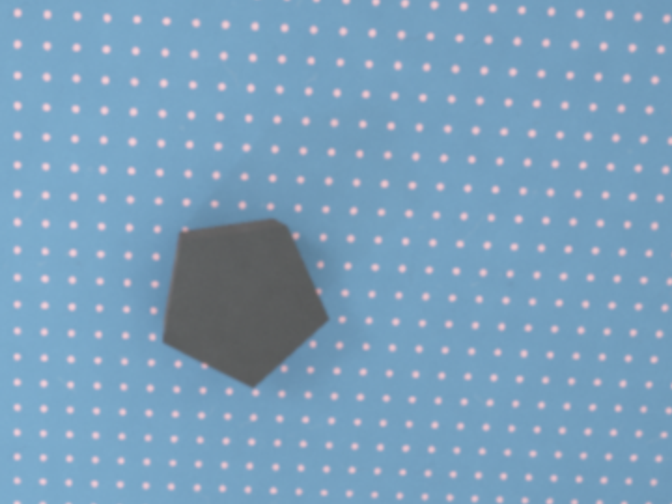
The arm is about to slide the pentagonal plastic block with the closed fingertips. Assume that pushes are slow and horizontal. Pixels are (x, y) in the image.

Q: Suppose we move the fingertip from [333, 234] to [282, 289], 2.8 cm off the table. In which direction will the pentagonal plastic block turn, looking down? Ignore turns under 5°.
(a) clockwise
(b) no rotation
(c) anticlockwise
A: a
